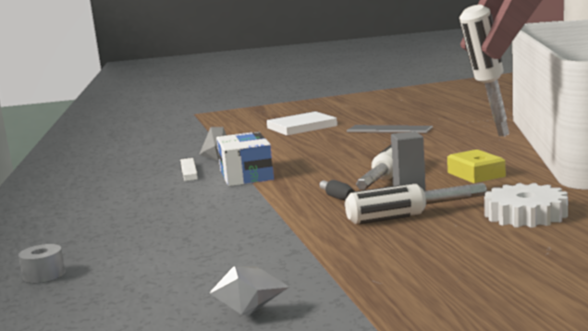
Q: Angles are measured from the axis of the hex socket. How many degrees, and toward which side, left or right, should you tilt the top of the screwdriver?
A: 11.6 degrees, right
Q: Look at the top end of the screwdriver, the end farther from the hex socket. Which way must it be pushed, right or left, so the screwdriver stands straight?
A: Right
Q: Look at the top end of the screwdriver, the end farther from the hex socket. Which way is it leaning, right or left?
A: Left
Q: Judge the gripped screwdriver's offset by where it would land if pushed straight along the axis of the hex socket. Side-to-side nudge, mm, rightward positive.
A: -15 mm
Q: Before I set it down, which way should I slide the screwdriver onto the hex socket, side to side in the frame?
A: Left
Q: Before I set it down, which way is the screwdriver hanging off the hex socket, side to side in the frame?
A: Right
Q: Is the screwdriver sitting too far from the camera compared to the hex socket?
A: No
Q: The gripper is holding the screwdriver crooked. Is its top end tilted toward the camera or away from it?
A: toward
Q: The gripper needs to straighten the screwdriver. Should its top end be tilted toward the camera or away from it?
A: away
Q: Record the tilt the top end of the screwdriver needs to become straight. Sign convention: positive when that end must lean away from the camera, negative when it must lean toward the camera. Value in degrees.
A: 12.3°
